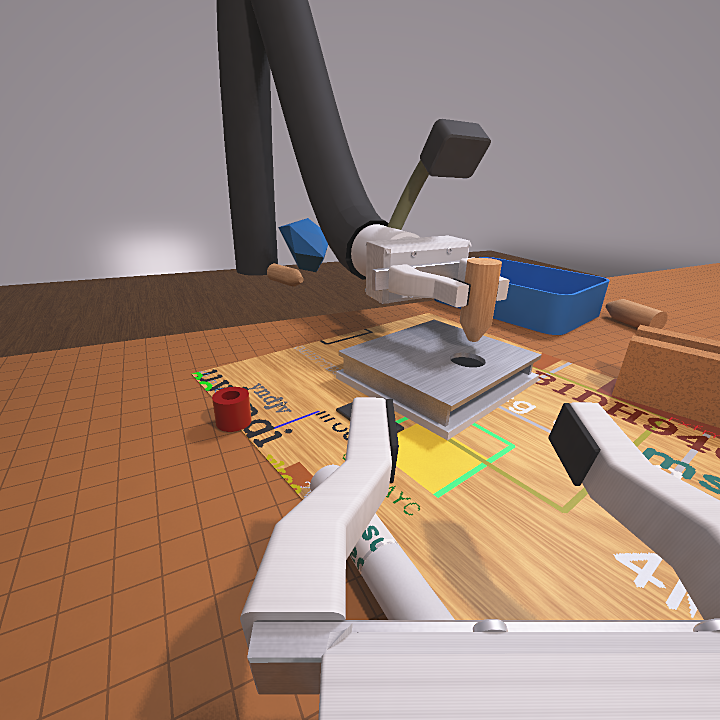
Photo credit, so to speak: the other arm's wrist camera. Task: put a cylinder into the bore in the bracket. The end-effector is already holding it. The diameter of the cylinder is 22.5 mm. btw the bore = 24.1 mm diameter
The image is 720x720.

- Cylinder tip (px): [473, 339]
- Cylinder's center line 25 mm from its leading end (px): [477, 307]
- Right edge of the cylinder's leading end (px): [478, 340]
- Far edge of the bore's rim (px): [468, 353]
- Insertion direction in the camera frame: [-0.03, 0.91, 0.42]
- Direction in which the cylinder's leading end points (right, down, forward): [-0.01, 0.90, 0.44]
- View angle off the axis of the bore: 66.4°
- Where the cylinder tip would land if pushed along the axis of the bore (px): [472, 346]
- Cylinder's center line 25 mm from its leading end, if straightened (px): [478, 307]
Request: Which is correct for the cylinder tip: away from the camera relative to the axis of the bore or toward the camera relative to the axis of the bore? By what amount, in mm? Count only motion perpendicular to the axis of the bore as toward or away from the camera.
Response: 26 mm away
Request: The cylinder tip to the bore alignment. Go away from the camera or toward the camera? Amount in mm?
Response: 26 mm toward
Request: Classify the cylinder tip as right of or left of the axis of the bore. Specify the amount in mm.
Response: 2 mm right
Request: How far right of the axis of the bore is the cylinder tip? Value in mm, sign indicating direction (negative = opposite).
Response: 2
